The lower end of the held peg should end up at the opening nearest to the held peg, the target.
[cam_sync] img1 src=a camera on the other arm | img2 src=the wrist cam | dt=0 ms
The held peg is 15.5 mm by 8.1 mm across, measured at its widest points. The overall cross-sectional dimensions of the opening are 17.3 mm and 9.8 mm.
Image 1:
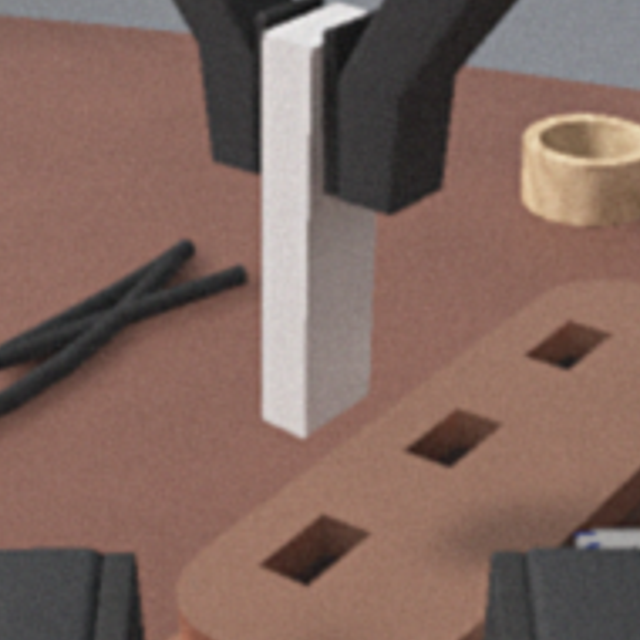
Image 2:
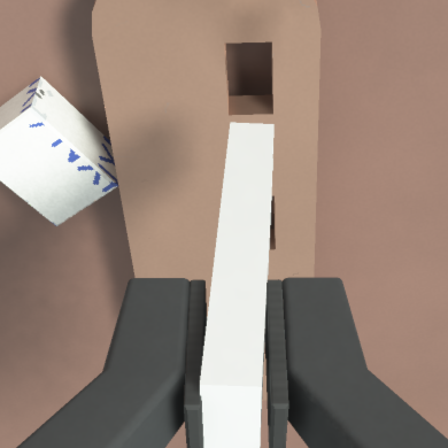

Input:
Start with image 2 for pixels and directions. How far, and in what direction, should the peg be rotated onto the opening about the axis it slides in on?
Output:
2.4 degrees counterclockwise
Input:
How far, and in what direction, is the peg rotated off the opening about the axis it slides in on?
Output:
2.4 degrees clockwise
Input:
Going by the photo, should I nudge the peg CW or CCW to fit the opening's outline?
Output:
Nudge it 2.4° CCW.
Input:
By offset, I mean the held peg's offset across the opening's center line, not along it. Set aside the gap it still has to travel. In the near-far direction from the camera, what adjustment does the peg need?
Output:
Move it nearer the camera.
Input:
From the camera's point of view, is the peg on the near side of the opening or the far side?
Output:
The far side.
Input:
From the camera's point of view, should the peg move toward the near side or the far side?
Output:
Toward the near side.
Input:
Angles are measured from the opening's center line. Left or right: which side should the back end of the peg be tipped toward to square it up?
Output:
Right
